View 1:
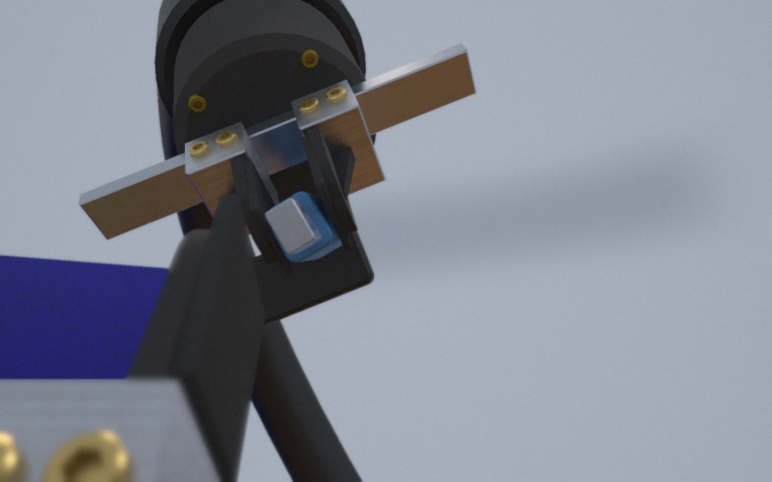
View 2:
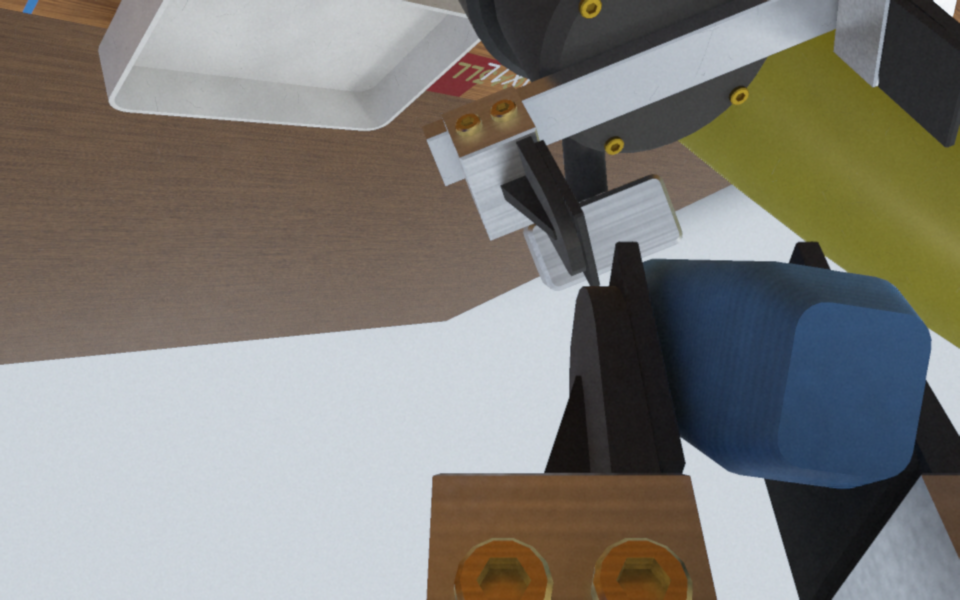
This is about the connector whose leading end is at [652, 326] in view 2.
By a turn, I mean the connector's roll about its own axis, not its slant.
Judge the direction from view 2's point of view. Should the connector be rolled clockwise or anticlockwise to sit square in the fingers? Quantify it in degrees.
anticlockwise, 8.6°
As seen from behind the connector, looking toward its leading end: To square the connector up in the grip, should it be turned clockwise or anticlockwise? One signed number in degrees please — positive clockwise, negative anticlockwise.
-8.6
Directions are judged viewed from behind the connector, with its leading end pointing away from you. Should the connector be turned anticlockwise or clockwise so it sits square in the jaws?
anticlockwise
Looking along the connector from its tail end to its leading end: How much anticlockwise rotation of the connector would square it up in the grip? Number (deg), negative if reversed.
+8.6
